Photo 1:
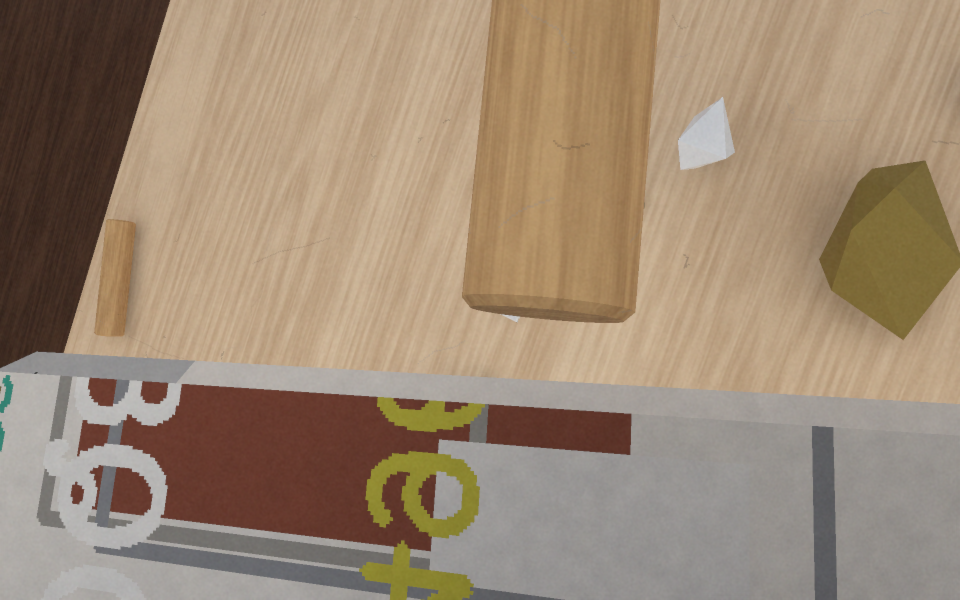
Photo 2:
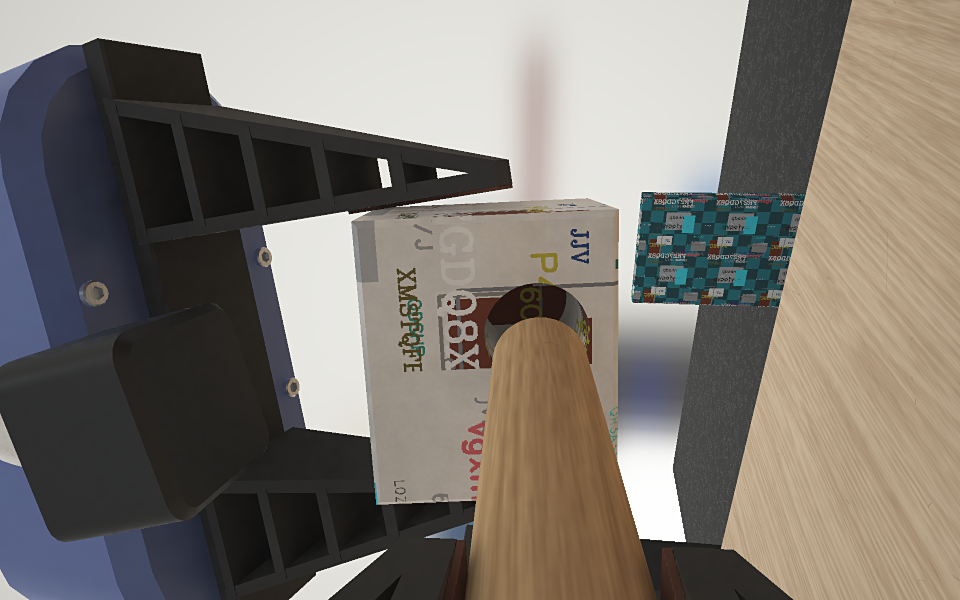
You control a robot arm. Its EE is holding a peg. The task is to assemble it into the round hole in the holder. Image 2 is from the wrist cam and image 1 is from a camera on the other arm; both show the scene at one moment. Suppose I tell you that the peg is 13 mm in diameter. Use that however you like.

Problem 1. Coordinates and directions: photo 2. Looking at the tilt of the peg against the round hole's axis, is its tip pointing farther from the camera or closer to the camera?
Closer
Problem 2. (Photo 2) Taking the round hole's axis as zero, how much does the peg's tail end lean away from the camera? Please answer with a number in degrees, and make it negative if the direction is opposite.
2
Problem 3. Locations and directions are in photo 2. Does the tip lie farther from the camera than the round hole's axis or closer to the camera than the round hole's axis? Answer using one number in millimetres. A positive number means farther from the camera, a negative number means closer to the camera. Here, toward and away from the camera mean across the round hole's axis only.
1.8
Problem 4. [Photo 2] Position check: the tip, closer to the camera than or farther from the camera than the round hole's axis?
Farther
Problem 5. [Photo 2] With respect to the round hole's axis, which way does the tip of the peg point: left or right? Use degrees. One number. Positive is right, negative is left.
5
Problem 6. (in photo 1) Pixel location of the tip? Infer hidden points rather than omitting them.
(546, 314)
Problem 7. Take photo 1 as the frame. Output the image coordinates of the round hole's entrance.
(516, 392)
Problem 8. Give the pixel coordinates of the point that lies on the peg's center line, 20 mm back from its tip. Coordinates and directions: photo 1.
(569, 59)
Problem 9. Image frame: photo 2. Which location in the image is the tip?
(539, 360)
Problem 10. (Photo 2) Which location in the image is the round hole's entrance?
(537, 334)
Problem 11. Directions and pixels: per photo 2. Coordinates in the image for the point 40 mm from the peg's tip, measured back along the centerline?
(554, 546)
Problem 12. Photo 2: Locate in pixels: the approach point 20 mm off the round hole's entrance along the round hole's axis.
(553, 381)
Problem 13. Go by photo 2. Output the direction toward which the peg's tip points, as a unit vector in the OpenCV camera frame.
[0.07, -0.27, 0.96]
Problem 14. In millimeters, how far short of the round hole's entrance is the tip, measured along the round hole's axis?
6.0 mm
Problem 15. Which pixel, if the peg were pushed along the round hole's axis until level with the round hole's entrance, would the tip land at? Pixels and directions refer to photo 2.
(535, 347)
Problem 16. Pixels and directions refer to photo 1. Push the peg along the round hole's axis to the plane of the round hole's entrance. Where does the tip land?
(542, 394)
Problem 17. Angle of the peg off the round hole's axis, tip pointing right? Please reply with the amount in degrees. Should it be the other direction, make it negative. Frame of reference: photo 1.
-2
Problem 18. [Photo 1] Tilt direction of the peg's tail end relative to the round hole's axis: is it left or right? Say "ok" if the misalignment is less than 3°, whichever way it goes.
ok
